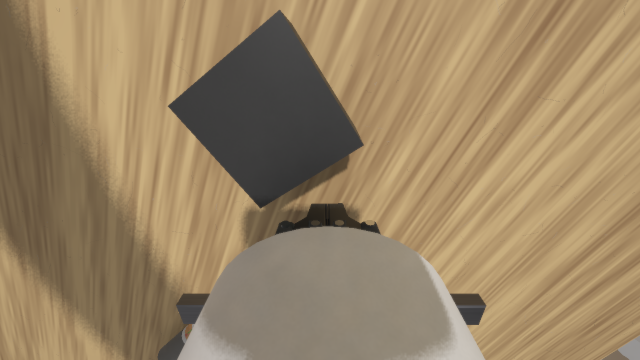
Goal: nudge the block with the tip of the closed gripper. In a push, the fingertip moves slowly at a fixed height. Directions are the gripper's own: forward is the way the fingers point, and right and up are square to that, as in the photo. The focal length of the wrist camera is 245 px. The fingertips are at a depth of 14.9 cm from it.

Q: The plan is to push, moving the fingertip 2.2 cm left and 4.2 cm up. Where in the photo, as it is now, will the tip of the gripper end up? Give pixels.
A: (284, 152)

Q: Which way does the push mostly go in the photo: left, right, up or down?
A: up

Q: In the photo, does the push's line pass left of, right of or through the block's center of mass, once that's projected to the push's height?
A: Left of it

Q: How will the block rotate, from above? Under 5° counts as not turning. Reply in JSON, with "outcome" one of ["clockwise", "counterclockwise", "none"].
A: {"outcome": "clockwise"}
